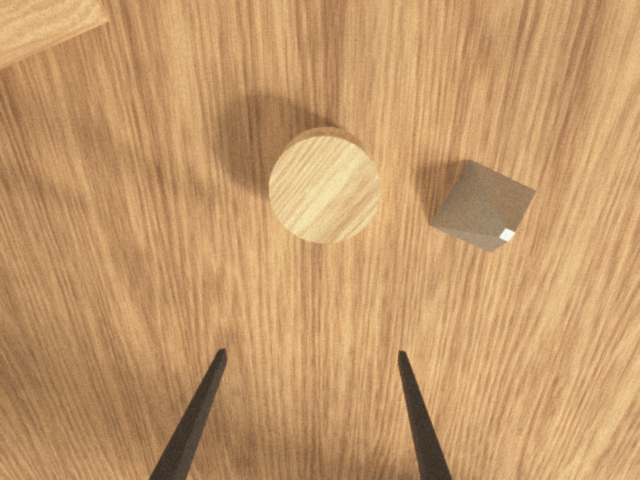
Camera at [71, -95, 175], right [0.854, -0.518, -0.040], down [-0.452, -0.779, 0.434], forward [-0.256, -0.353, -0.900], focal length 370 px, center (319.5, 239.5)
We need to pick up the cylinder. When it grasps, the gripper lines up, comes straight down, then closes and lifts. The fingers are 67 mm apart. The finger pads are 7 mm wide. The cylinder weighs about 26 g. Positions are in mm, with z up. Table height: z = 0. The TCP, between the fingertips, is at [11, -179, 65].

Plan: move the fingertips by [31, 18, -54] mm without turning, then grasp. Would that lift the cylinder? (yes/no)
no
